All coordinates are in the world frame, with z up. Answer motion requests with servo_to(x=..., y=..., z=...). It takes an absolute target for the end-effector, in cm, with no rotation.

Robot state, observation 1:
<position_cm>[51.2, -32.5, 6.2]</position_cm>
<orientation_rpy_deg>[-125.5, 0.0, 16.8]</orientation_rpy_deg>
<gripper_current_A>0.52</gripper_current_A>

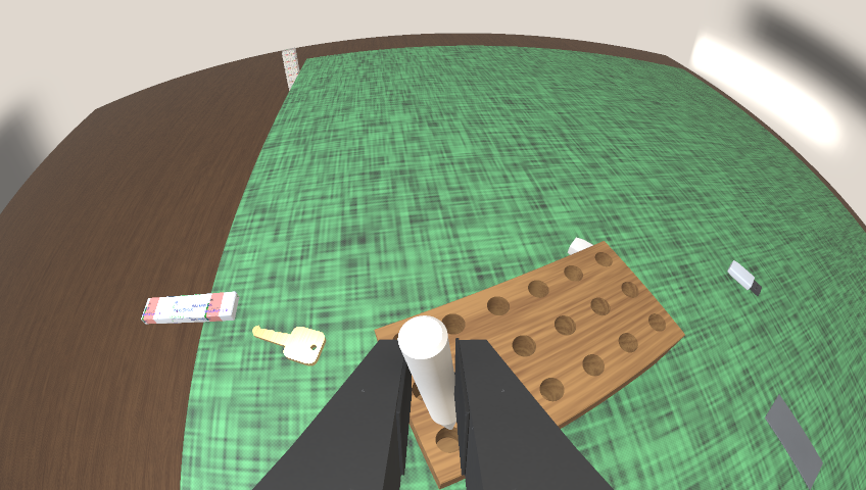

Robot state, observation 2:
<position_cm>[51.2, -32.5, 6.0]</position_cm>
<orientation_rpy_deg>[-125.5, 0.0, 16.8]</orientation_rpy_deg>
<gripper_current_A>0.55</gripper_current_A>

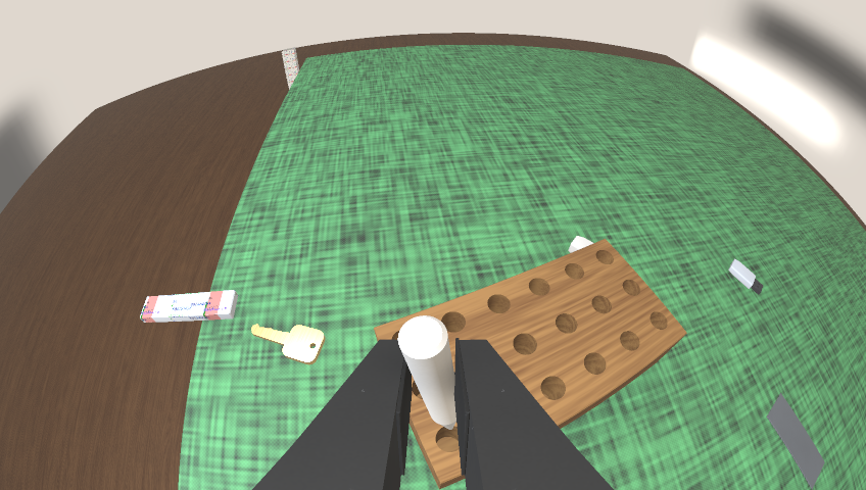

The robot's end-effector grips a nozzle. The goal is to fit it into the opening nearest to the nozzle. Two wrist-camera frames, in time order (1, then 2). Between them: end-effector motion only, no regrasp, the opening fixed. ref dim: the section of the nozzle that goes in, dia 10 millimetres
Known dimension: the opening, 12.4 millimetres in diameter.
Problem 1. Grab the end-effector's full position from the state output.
[51.2, -32.5, 6.0]
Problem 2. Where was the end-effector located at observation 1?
[51.2, -32.5, 6.2]
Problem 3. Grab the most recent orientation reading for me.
[-125.5, 0.0, 16.8]
